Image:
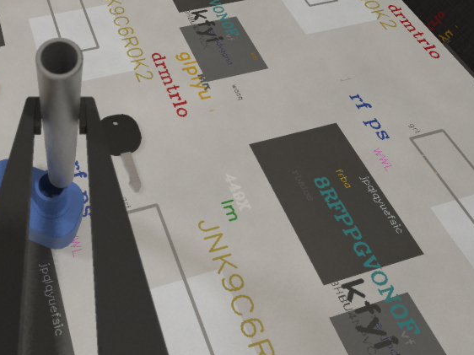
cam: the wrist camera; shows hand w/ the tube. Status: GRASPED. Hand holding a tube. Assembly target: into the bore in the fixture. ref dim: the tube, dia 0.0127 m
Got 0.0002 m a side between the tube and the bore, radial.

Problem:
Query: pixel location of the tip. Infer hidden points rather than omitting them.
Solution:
(61, 174)
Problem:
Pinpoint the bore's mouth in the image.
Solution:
(51, 184)
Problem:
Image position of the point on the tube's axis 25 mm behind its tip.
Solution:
(61, 160)
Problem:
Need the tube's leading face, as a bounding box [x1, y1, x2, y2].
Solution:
[48, 162, 74, 187]
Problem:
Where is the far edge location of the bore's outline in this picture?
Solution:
(51, 172)
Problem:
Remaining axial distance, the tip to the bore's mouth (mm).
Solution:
6.4 mm
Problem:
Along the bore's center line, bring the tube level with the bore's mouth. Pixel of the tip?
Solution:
(61, 179)
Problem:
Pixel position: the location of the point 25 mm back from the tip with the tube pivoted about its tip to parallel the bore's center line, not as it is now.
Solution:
(61, 152)
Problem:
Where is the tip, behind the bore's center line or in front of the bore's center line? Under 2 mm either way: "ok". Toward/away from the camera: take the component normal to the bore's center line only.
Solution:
Behind
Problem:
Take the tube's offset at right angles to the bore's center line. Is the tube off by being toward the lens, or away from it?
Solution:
Away from the lens, 2.4 mm.
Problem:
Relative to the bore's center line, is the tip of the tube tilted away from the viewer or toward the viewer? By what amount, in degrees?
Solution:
8° away
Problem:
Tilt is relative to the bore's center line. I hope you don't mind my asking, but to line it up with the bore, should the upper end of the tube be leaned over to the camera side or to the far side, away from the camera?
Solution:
Far side
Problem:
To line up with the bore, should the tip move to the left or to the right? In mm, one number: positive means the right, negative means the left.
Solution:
-5.0
